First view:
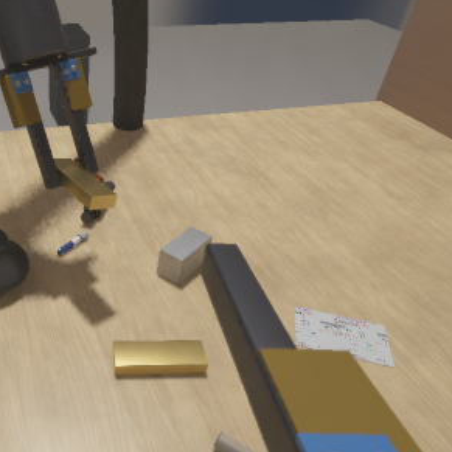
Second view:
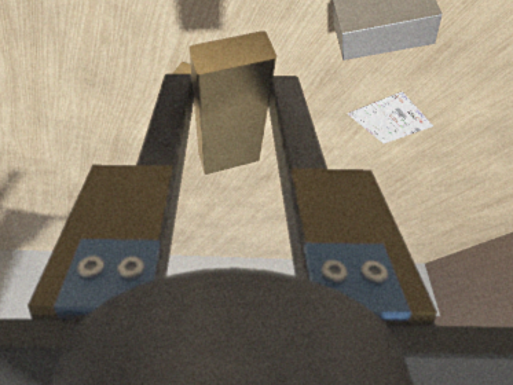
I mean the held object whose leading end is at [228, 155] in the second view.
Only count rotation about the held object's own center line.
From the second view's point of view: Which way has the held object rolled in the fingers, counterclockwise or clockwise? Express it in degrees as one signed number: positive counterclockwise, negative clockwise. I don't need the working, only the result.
17

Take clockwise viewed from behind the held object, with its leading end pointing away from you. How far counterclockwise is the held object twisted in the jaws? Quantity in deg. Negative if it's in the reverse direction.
17

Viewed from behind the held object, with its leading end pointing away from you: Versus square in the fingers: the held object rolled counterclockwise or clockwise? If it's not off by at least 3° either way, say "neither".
counterclockwise

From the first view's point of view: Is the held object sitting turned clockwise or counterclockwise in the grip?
clockwise
